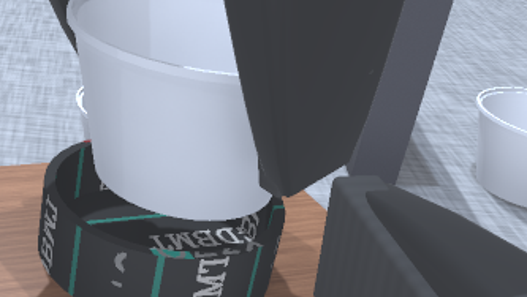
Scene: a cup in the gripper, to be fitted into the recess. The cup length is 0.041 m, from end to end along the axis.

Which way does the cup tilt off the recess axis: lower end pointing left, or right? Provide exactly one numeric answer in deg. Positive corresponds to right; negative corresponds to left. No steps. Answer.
0

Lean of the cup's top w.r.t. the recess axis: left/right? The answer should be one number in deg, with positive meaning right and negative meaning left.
0

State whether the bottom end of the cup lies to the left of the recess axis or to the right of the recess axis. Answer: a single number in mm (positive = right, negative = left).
+4

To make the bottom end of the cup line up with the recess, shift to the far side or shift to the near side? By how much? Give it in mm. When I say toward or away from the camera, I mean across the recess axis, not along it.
far side, 1 mm
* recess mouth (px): (162, 188)
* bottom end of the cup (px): (182, 172)
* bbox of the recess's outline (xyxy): [55, 139, 273, 251]
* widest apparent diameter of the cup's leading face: 180 px
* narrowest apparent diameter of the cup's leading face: 83 px
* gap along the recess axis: 6 mm
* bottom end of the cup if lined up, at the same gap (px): (166, 168)
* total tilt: 0°
